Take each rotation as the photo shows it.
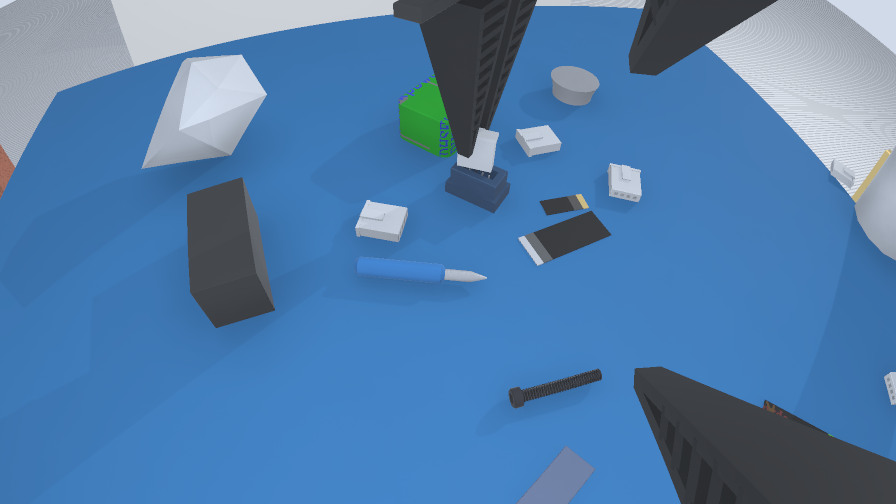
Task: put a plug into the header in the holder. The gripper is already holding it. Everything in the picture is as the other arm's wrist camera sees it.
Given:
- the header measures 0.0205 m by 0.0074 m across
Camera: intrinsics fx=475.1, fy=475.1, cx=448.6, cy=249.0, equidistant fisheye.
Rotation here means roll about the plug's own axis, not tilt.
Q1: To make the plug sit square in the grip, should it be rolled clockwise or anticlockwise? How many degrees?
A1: clockwise, 15 deg

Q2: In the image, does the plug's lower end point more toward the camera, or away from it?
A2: away

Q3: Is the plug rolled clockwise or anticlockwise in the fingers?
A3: anticlockwise
